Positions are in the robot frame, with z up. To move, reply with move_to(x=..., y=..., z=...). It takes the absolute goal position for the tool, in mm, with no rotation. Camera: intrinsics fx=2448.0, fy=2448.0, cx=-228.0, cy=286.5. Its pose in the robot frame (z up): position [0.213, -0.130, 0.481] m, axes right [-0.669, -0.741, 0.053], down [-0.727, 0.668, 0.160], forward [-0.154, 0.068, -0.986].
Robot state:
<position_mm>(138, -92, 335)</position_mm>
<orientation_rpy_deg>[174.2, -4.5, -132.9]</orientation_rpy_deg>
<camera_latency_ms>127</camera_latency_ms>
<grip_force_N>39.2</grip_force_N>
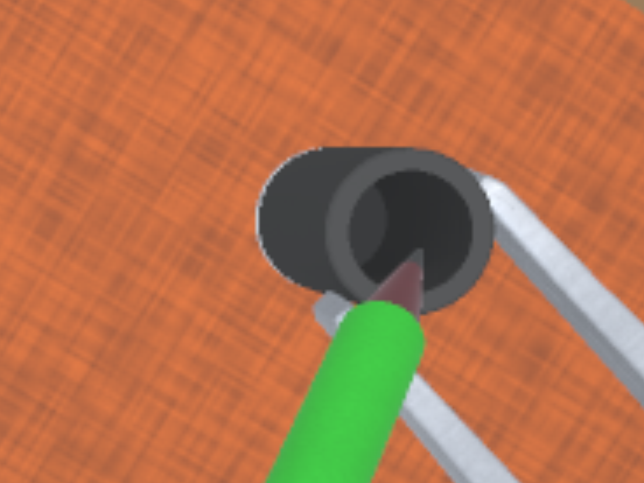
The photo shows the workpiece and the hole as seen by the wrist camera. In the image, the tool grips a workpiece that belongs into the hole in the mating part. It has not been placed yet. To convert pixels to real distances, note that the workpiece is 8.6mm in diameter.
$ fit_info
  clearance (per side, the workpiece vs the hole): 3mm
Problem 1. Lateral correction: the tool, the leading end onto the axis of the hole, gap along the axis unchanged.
move_to(x=135, y=-97, z=335)
